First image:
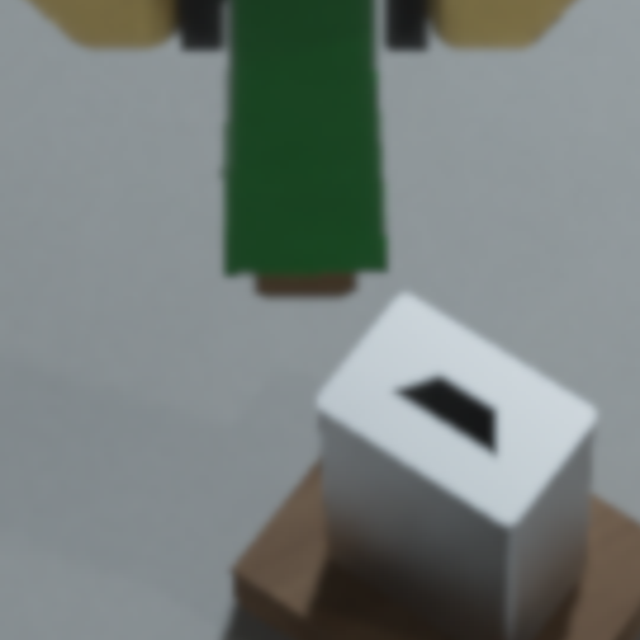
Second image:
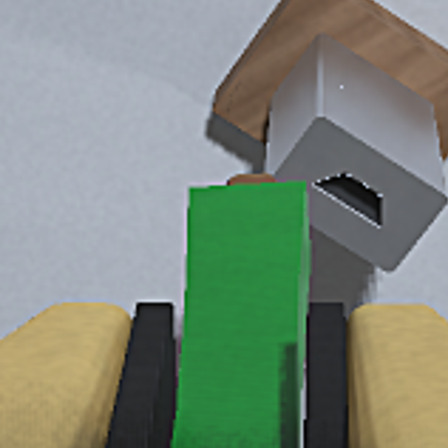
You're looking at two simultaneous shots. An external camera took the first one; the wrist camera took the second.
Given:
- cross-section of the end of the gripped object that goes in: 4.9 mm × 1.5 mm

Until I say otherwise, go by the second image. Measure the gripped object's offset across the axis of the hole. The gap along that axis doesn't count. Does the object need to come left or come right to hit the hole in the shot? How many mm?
Right, 7.3 mm

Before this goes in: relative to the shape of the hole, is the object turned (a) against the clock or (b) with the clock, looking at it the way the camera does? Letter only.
a

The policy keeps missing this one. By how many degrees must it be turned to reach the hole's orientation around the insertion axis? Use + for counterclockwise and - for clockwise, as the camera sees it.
-38°

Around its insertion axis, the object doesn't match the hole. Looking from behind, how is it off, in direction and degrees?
Counter-clockwise by 38°

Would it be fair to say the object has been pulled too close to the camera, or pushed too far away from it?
pulled

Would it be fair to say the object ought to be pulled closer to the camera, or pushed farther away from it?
pushed
